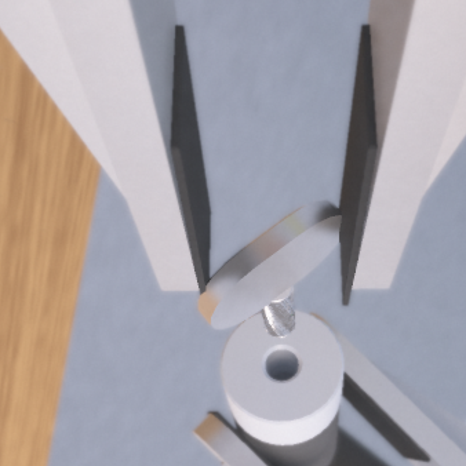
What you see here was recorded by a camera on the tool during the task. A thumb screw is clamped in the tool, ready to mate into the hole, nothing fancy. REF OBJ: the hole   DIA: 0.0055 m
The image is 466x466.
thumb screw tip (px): (279, 323)
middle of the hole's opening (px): (281, 363)
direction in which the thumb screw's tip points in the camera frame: [0.02, 0.28, 0.96]
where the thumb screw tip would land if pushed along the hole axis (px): (281, 345)

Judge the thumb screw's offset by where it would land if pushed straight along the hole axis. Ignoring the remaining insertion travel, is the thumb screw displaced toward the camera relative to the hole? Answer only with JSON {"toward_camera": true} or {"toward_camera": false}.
{"toward_camera": false}

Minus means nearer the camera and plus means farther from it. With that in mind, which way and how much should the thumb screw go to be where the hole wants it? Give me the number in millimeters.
-3.1 mm

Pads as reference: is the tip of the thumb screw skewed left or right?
right

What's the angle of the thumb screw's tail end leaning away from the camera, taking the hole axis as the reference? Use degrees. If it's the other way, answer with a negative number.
-5

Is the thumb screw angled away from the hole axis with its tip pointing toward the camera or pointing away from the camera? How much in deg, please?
away, 5 degrees
